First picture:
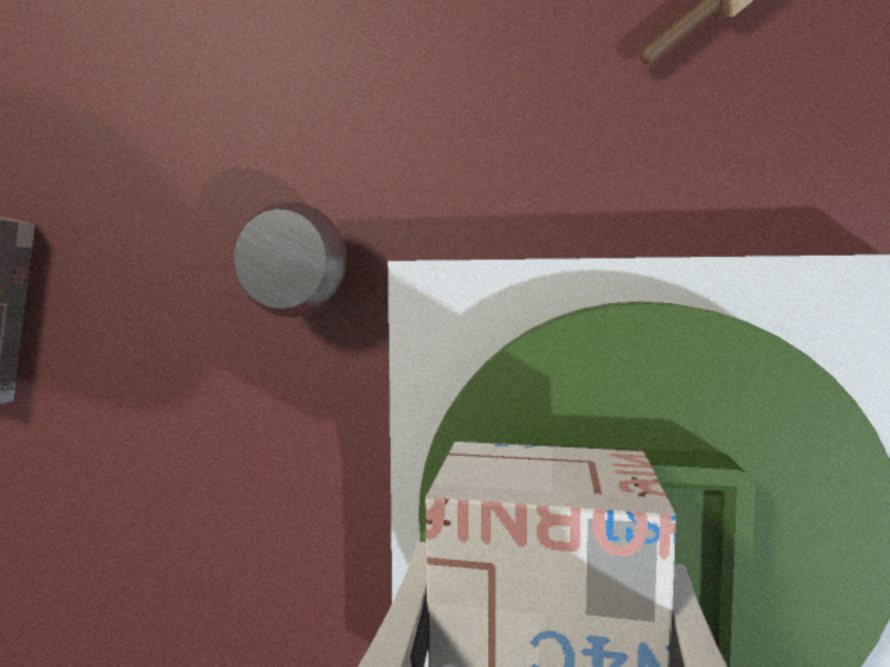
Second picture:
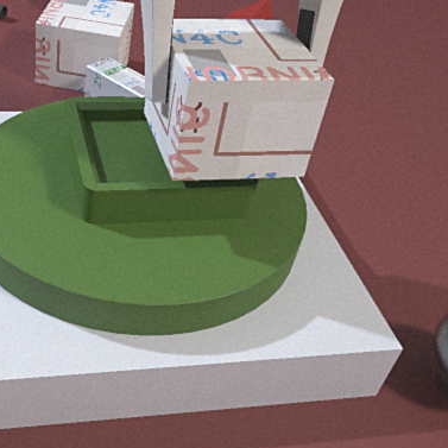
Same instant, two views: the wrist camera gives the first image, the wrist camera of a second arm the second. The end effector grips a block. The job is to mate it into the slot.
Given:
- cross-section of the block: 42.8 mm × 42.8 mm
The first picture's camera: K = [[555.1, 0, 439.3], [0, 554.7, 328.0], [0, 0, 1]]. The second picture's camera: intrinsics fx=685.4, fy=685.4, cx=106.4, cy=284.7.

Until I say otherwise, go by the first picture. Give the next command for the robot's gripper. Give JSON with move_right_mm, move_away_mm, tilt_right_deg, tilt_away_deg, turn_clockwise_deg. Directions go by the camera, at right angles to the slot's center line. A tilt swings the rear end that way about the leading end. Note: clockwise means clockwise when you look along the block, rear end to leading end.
{"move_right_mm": 16.1, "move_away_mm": 15.4, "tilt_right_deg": 0, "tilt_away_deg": -2, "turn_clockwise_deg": 0}
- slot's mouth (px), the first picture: (620, 580)
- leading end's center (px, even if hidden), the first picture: (545, 533)
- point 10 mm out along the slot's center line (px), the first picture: (626, 604)
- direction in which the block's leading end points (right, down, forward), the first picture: [0.19, -0.11, 0.98]
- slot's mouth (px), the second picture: (156, 138)
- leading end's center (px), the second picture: (219, 143)
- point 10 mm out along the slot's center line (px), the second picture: (160, 112)
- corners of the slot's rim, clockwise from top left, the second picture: (81, 105), (203, 104), (239, 175), (100, 179)
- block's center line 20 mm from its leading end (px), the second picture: (231, 87)
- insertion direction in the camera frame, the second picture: [-0.08, 0.72, 0.69]
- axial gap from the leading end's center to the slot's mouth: 5.8 mm
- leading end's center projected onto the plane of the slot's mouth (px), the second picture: (216, 158)
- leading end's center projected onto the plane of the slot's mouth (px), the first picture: (545, 523)
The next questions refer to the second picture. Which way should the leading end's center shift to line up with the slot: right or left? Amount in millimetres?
21.4 mm left
